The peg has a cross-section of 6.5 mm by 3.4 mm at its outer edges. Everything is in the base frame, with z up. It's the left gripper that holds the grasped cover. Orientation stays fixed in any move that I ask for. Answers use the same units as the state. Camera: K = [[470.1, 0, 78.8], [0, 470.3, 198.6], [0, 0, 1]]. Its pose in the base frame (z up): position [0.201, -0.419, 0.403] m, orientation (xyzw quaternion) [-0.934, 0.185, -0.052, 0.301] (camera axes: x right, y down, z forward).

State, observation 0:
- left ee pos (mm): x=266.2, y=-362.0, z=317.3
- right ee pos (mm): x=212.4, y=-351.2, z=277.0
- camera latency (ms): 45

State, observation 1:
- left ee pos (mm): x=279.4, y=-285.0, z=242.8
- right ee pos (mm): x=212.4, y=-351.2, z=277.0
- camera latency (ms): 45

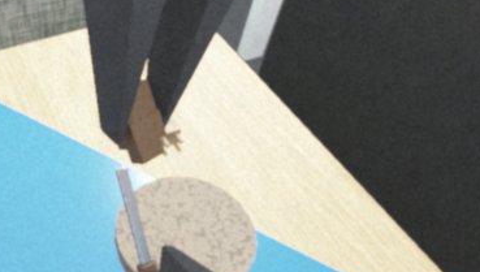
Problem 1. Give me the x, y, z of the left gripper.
x=279.4, y=-285.0, z=242.8
